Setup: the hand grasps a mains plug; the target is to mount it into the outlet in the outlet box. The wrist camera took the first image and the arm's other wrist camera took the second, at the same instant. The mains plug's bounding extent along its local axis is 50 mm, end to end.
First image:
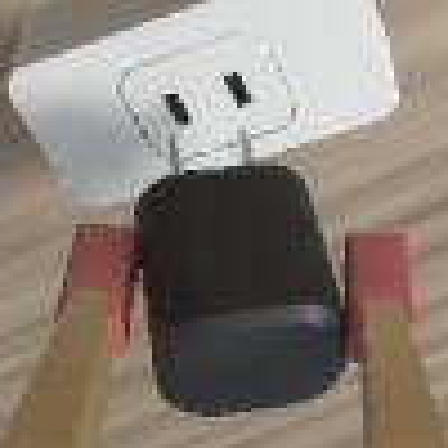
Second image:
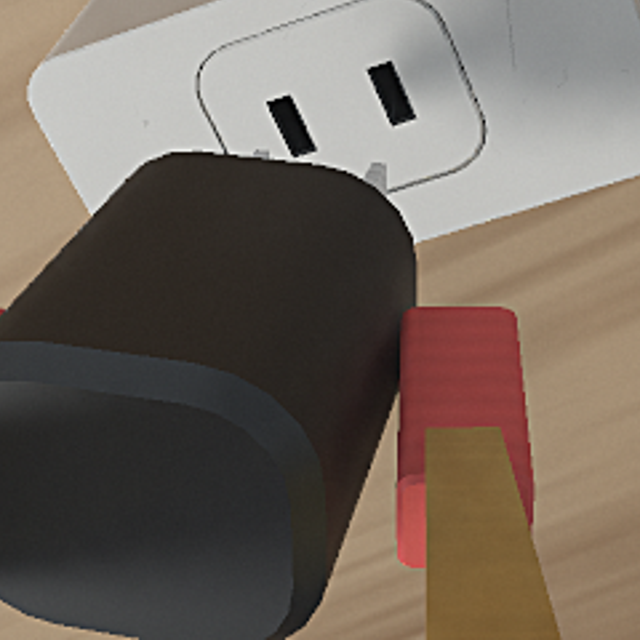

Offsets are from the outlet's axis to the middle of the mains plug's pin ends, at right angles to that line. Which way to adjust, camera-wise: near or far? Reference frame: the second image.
Near.

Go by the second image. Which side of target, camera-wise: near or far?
Far.

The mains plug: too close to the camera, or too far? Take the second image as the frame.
Too far

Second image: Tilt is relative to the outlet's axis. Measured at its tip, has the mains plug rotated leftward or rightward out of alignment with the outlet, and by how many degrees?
Rightward, 9°

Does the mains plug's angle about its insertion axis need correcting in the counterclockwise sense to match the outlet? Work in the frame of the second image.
Yes.

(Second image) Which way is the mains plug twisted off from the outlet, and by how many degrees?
Clockwise, 22°

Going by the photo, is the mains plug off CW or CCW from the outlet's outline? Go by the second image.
It's off 22° CW.
